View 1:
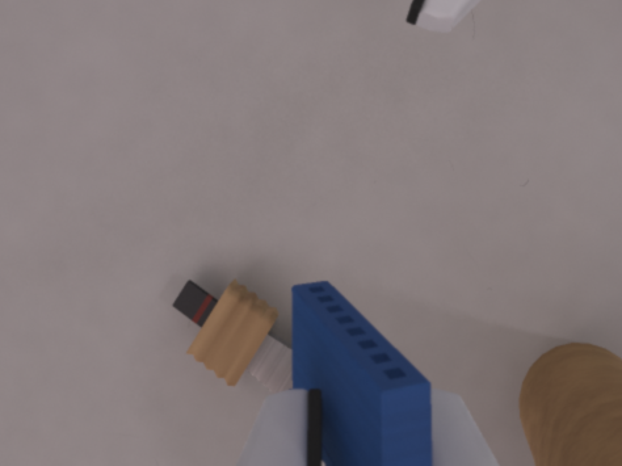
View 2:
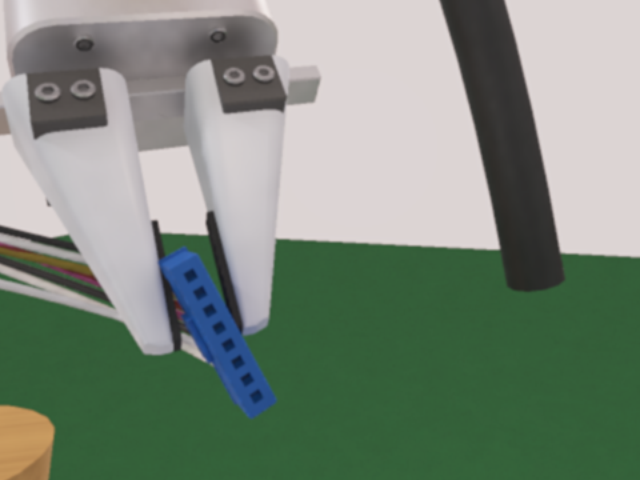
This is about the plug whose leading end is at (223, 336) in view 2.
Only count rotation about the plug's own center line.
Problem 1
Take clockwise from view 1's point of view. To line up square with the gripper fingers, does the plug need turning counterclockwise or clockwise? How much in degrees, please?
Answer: 20° clockwise

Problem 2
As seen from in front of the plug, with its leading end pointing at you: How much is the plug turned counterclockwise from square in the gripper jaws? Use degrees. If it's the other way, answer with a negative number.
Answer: 20

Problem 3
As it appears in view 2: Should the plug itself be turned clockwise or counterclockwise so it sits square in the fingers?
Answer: clockwise
